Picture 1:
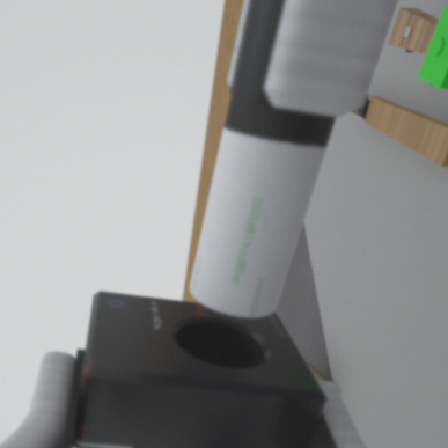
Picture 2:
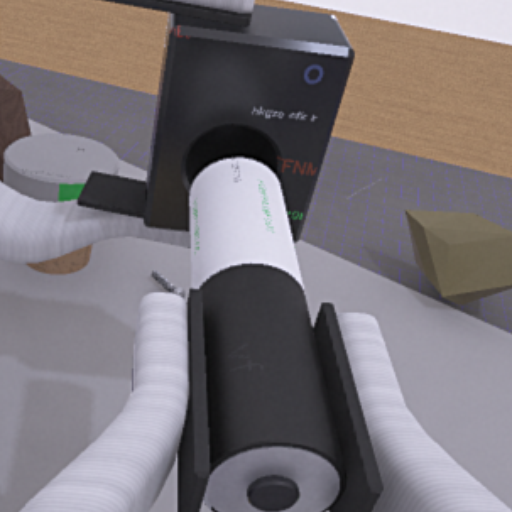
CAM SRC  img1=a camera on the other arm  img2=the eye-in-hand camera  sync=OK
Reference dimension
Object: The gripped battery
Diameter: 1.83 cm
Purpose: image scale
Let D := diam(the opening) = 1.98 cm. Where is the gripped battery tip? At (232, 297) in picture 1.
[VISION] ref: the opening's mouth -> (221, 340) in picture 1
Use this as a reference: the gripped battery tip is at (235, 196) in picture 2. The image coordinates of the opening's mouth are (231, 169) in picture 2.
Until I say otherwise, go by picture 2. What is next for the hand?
It's lined up and straight, so push it straight in.
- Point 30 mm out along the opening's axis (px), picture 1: (256, 205)
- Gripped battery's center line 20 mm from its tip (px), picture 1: (257, 203)
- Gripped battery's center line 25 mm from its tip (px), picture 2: (245, 277)
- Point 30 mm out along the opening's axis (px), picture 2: (243, 258)
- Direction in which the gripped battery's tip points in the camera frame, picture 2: [0.01, -0.58, 0.81]
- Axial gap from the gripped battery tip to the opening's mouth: 10.4 mm
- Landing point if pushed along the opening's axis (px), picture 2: (231, 169)
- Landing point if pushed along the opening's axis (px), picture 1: (221, 340)
